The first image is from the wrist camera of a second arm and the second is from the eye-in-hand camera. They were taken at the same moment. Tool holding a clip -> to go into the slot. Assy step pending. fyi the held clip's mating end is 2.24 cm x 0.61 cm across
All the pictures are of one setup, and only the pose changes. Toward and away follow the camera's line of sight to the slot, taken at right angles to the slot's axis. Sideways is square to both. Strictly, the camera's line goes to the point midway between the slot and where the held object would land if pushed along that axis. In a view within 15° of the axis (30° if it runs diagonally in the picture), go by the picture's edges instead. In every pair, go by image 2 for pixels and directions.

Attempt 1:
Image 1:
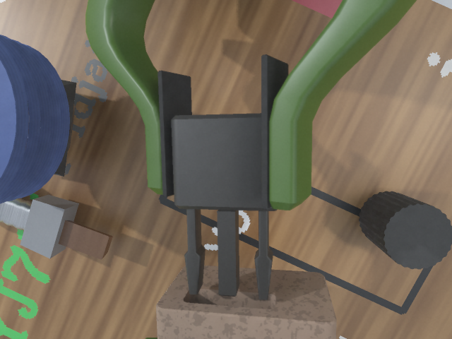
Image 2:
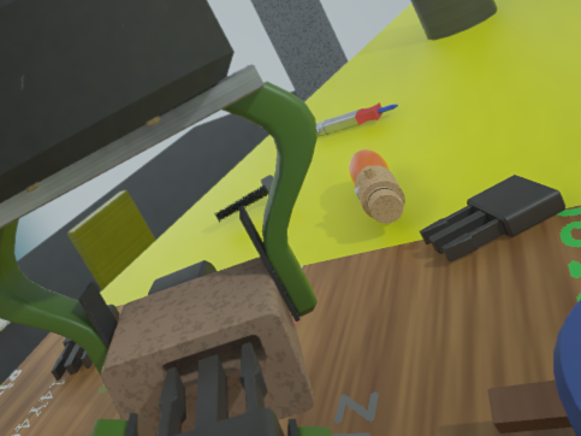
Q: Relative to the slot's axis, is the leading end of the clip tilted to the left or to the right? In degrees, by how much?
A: 0.0°

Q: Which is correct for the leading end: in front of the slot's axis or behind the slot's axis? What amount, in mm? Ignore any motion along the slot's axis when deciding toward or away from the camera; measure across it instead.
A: 0 mm

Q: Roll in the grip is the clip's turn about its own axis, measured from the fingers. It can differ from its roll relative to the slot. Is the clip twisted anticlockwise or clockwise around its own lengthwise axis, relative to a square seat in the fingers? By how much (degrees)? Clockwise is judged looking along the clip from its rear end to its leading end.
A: anticlockwise, 22.2°

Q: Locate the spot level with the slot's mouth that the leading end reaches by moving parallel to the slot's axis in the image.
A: (213, 361)

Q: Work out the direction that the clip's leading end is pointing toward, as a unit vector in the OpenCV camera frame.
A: [0.04, -0.22, 0.98]

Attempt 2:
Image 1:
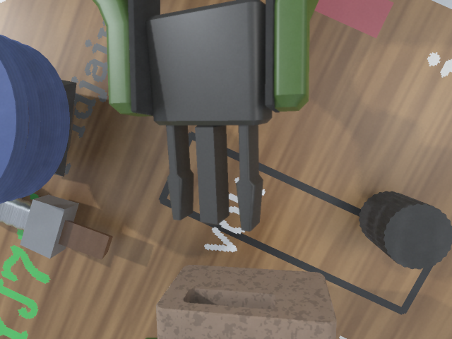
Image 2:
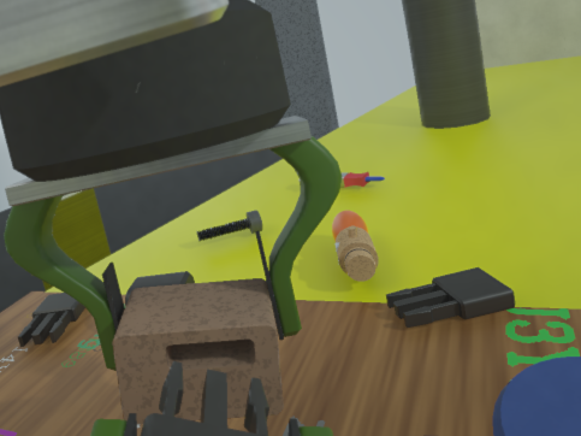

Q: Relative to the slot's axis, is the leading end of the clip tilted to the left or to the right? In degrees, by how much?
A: right, 0.4°

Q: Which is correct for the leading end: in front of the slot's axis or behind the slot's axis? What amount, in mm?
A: in front, 7 mm

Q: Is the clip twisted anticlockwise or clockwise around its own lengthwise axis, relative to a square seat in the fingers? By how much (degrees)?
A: clockwise, 9.8°

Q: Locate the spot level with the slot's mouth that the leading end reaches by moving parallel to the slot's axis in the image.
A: (215, 331)

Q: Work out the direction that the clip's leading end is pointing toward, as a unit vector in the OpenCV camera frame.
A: [0.05, -0.08, 1.00]

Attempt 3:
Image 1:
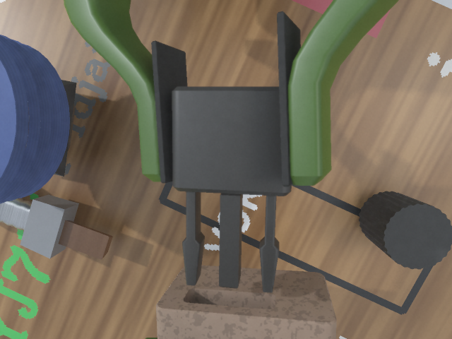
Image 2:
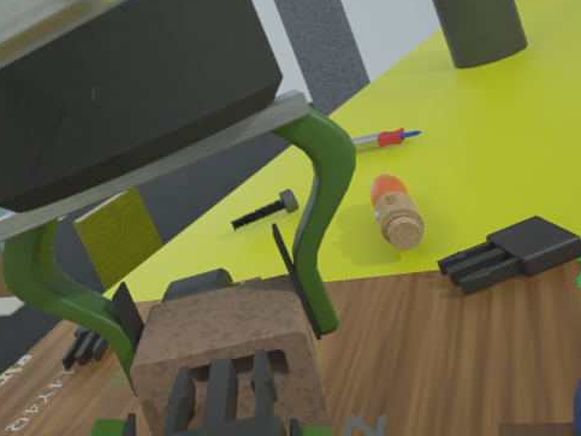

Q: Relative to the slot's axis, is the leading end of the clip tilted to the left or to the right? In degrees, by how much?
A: right, 2.3°

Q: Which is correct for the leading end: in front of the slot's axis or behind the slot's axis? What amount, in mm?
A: in front, 6 mm

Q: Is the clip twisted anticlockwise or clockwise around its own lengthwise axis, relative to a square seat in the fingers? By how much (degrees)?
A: anticlockwise, 18.7°

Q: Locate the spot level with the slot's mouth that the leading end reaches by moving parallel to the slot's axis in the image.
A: (226, 350)

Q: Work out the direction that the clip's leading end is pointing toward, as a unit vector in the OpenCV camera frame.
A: [0.12, -0.20, 0.97]

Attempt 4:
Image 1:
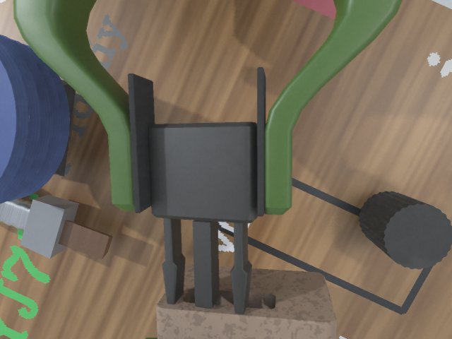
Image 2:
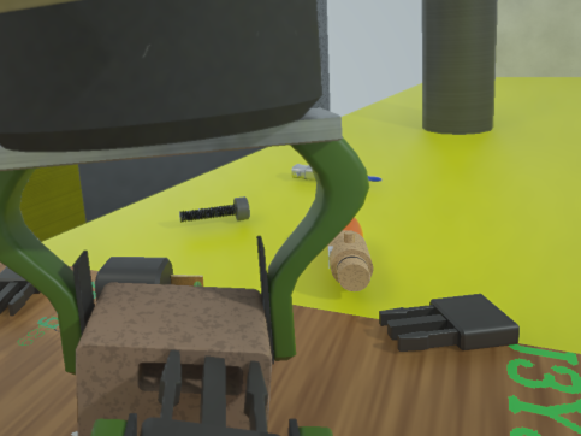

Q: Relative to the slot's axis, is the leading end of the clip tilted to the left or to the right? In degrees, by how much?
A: 0.0°

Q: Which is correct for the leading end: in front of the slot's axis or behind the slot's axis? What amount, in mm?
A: in front, 3 mm

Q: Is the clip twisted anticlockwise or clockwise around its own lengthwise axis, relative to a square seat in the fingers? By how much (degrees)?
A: clockwise, 6.7°

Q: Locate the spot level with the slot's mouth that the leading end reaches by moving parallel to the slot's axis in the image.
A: (213, 367)

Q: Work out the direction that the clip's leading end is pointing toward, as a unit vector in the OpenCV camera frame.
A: [0.04, -0.22, 0.98]

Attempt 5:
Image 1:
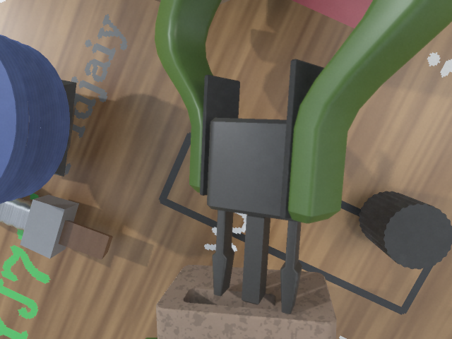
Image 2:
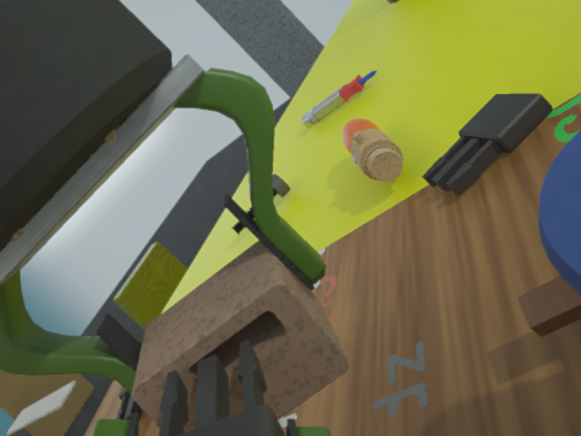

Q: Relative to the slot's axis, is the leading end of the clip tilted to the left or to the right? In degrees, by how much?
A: right, 2.1°

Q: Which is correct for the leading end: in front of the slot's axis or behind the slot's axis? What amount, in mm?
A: behind, 3 mm

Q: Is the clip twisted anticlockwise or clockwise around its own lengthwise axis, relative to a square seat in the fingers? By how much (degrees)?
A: anticlockwise, 26.5°

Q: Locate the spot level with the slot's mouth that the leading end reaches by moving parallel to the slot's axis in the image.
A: (213, 365)

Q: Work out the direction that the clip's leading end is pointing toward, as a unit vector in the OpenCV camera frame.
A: [0.04, -0.22, 0.98]

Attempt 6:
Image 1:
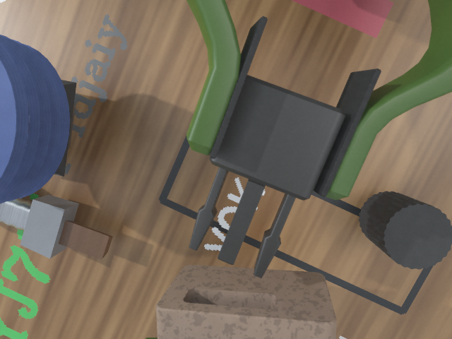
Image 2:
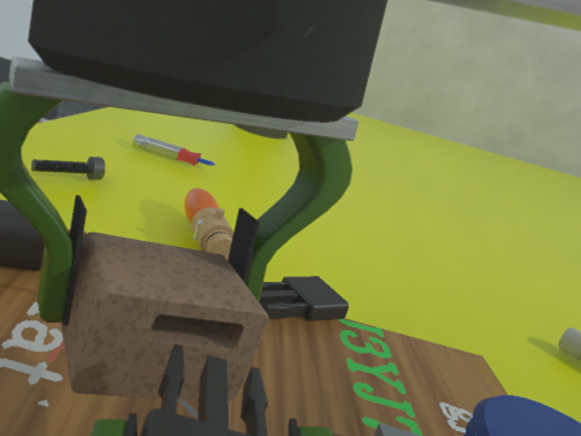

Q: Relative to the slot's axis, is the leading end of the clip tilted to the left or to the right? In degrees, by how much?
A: right, 16.5°

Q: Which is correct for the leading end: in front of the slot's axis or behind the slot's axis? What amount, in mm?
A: behind, 2 mm

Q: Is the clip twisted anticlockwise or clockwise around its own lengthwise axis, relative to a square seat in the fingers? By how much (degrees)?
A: clockwise, 16.6°

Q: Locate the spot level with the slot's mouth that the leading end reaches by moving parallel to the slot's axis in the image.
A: (198, 339)

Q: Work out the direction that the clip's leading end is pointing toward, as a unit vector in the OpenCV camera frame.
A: [0.04, -0.22, 0.98]
